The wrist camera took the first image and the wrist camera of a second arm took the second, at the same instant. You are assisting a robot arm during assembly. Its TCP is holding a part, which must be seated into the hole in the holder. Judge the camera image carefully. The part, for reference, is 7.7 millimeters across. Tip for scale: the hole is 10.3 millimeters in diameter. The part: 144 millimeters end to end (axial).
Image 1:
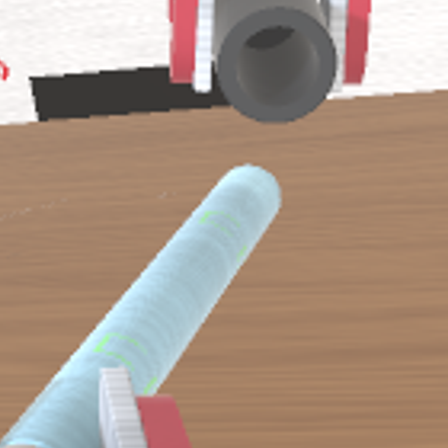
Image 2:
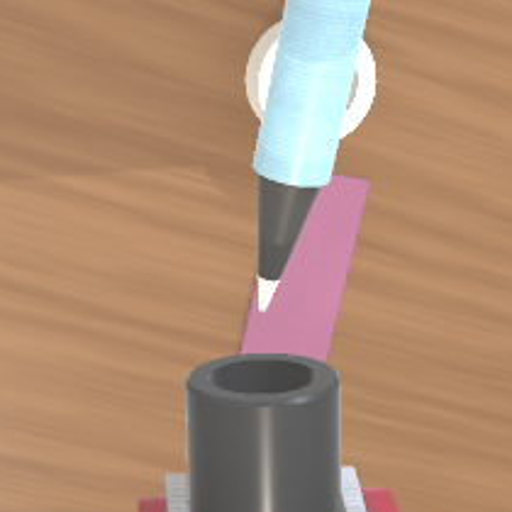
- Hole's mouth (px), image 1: (277, 66)
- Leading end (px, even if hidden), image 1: (265, 175)
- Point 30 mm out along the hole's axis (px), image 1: (295, 133)
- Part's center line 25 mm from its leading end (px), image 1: (235, 214)
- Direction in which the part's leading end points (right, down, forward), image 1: [0.28, -0.28, 0.92]
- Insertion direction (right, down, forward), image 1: [0.07, -0.39, 0.92]
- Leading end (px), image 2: (261, 309)
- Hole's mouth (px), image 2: (262, 376)
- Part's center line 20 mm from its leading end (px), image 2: (302, 120)
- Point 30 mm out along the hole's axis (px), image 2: (257, 57)
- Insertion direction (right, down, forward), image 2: [0.04, 0.93, 0.37]
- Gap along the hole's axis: 2.6 mm
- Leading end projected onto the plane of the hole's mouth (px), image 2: (262, 334)
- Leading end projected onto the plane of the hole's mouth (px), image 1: (264, 169)

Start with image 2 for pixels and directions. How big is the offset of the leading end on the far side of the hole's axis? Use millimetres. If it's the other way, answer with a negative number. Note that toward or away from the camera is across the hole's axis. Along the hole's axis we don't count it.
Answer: 13.3

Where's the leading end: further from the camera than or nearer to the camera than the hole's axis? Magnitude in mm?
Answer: 13.3 mm further

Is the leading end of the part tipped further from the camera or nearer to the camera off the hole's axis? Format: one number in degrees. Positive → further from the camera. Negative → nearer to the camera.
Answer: 5

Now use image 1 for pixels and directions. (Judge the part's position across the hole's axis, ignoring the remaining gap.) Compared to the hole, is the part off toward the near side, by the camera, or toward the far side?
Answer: Toward the far side, 12.5 mm.

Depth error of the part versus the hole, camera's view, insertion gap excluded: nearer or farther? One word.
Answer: farther
